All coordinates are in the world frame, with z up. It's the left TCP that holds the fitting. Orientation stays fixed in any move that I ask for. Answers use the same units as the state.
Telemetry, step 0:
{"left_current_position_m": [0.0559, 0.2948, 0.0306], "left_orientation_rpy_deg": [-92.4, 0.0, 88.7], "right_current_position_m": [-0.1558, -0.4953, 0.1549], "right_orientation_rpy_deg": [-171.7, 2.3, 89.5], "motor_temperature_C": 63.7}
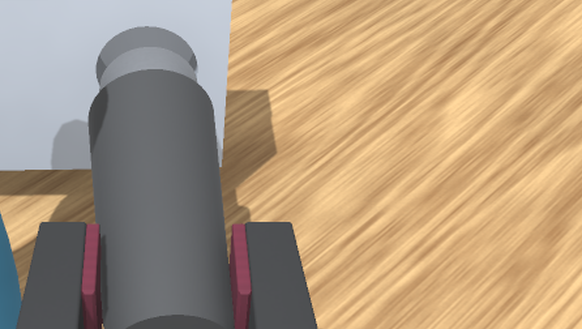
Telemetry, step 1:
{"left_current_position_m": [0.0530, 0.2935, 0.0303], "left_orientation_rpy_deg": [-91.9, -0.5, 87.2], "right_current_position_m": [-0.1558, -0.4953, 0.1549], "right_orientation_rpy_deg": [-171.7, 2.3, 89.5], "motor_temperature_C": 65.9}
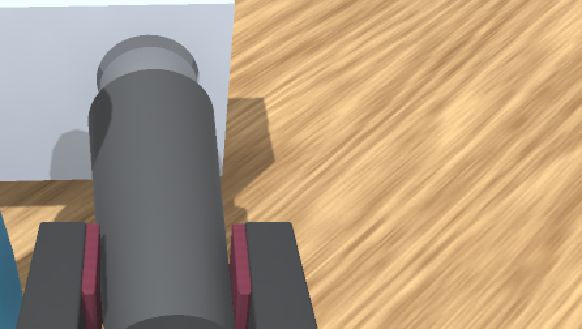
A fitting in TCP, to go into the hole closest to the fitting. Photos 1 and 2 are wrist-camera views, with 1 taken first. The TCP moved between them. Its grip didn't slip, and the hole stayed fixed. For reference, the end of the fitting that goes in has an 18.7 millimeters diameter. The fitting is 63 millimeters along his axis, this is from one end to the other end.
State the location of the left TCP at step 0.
[0.0559, 0.2948, 0.0306]
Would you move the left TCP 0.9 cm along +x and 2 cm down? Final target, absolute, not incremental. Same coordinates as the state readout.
[0.0620, 0.2935, 0.0103]
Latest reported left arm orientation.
[-91.9, -0.5, 87.2]
